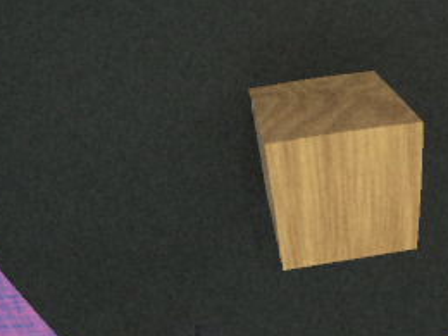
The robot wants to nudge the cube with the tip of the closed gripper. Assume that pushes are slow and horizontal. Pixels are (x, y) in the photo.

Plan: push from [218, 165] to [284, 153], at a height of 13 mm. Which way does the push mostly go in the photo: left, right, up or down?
right

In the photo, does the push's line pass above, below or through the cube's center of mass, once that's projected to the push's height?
Through it

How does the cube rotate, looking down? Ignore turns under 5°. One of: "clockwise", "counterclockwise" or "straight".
straight
